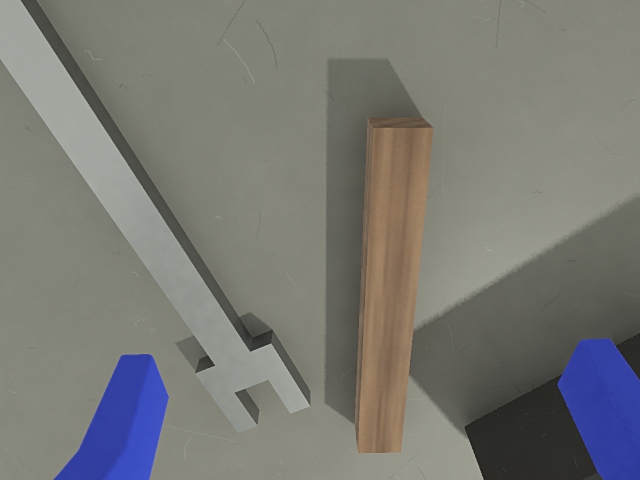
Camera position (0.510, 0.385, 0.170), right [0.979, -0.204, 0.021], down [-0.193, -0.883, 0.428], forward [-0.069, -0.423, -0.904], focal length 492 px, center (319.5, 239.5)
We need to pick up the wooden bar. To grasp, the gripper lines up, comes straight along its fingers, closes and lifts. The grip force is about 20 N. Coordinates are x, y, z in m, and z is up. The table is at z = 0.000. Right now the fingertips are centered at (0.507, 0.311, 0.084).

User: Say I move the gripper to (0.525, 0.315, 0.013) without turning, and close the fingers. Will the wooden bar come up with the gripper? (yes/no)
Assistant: yes

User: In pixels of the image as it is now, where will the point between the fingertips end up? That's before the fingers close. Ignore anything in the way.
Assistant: (391, 217)

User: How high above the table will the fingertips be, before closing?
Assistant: 0.013 m

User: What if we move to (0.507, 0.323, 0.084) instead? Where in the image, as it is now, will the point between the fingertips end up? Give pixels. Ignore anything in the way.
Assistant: (356, 328)

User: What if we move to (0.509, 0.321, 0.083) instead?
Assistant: (368, 331)

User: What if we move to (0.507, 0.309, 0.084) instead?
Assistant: (368, 378)

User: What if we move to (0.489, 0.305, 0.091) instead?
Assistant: (289, 427)
